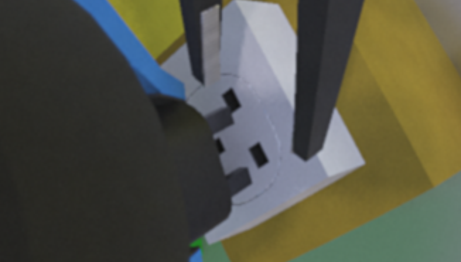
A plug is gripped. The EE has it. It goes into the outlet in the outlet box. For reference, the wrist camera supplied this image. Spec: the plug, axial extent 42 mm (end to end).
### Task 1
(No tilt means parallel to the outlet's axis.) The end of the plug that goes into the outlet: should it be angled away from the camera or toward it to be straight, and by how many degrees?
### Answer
Away from the camera, 6°
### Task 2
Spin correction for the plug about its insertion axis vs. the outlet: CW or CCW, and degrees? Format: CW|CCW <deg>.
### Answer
CCW 24
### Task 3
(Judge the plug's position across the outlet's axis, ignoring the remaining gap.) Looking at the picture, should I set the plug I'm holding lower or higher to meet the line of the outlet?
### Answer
higher
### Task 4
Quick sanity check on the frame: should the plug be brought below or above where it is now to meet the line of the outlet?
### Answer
Above
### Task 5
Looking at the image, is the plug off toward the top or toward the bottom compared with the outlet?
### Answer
It's off toward the bottom of the image.
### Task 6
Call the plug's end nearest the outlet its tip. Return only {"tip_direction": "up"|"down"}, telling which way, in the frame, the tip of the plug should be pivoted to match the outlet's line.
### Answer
{"tip_direction": "down"}
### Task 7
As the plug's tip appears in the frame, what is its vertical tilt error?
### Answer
Tip tilted up
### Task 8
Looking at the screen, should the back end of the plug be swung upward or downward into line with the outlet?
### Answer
upward
